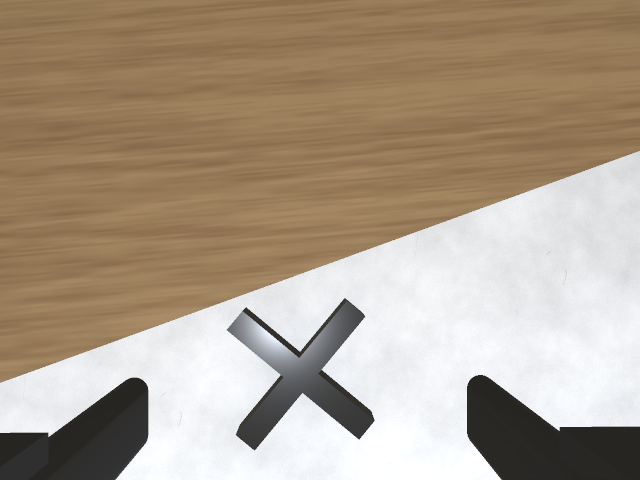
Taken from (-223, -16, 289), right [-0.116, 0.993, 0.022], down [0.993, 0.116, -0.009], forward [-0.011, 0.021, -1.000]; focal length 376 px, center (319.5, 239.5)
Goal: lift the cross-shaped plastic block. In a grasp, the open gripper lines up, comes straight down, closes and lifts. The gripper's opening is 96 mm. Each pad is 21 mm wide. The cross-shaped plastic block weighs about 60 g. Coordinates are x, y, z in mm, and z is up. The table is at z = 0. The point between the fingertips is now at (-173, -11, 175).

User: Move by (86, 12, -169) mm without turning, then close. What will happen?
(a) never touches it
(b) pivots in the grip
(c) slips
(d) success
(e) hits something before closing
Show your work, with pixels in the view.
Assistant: Open fingertips: (249, 427) and (377, 425)
Their height above the table: 6 mm
Way in: a finger hits the cross-shaped plastic block at (236, 434).
Answer: e

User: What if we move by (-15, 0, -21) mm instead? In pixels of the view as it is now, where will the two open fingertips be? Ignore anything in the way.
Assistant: (179, 345) and (446, 343)

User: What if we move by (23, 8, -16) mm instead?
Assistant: (184, 460) and (462, 456)

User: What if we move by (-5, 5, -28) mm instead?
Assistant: (195, 368) and (449, 366)
